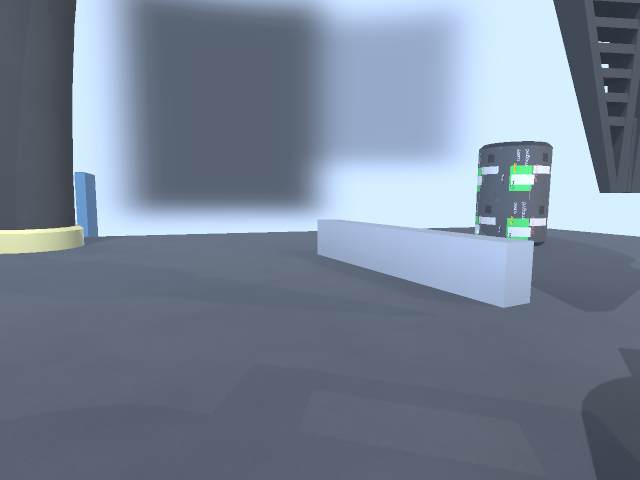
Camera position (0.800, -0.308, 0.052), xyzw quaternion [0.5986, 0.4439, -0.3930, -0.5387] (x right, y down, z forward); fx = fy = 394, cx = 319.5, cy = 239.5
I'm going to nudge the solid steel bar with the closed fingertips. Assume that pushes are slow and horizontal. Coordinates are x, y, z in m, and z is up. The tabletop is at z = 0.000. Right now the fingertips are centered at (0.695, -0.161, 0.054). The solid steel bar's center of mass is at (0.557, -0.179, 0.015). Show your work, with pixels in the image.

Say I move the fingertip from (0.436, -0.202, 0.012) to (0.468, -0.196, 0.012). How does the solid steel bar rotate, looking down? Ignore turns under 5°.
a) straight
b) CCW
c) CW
Center of mass: (393, 249)
Path: (312, 237) to (329, 241)
The line of the push goes through the center of mass.
That leaves almost no lever to turn it.
Answer: a
